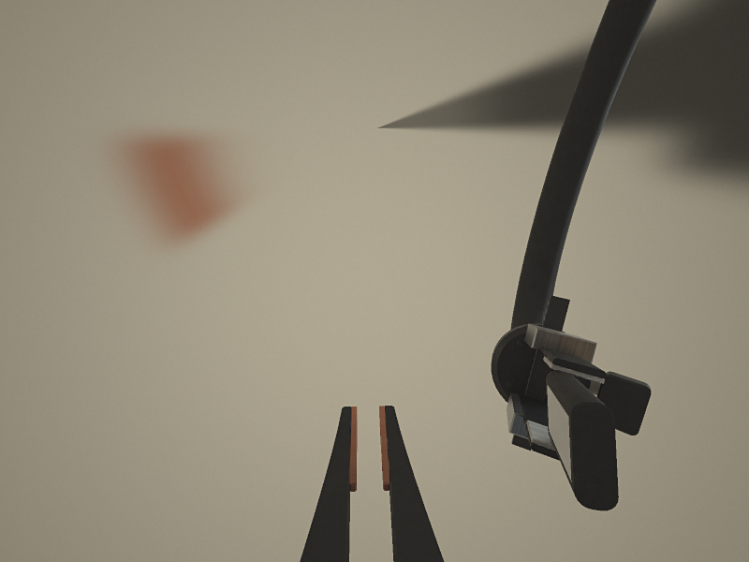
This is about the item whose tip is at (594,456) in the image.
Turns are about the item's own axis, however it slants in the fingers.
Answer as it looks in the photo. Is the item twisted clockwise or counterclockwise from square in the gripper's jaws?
Counterclockwise
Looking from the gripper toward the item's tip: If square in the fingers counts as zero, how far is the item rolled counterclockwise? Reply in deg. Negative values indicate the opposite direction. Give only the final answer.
-15
